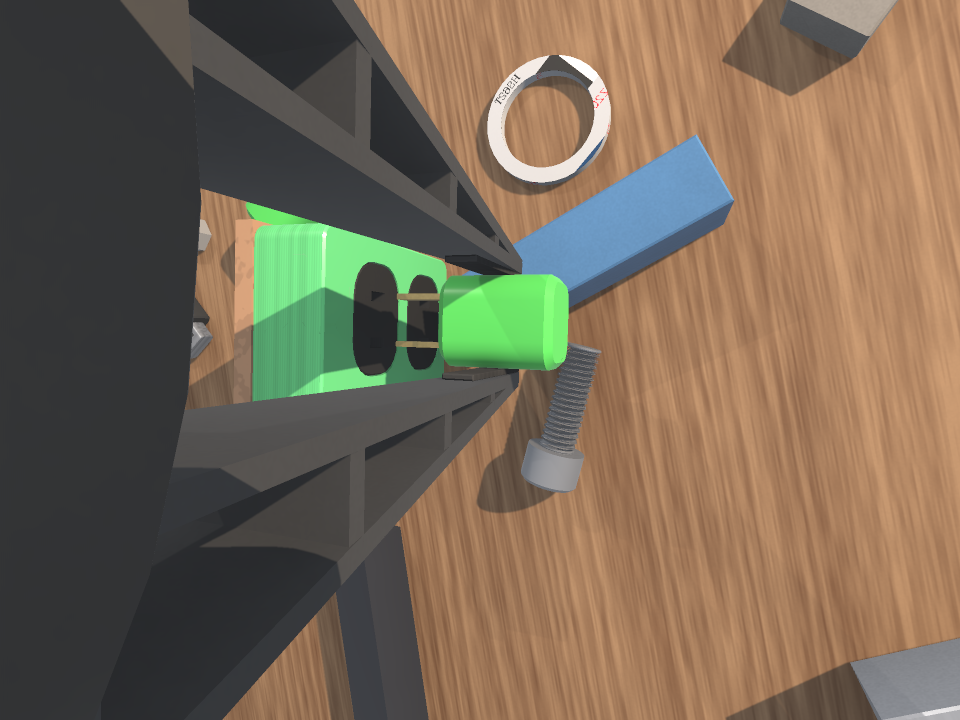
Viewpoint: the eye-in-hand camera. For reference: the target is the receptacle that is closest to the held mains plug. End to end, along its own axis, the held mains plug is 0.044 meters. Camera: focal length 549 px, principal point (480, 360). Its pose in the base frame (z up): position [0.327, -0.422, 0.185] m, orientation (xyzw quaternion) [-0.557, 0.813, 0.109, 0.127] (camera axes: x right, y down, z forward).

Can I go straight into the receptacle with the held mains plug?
Yes. It's lined up and straight, so slide it straight in.
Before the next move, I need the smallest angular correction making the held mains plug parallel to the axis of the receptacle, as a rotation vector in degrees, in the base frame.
[0, 0, 0]
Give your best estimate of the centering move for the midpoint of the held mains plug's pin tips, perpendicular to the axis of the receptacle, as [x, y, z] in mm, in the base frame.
[0.0, 0.0, -0.1]
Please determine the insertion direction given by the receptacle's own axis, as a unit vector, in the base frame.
[0.40, 0.92, 0.00]
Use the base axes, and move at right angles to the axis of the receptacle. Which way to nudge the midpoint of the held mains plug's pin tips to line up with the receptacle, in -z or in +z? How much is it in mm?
0.1 mm -z
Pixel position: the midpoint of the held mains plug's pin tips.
(400, 320)
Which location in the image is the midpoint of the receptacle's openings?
(377, 319)
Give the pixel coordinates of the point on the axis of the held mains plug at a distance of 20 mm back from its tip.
(468, 321)
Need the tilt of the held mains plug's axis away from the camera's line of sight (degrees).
62.4
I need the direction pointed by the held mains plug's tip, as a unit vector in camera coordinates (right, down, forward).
[-0.94, -0.04, 0.33]
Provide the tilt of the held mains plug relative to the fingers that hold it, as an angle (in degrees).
90.0
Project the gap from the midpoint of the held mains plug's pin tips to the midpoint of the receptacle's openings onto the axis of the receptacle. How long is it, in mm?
7.2 mm
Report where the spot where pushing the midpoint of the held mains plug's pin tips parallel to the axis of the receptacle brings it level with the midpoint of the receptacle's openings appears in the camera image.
(377, 319)
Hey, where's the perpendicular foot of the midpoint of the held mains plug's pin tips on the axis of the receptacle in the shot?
(400, 320)
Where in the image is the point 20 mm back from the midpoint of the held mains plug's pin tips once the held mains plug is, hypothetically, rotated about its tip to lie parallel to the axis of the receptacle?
(469, 322)
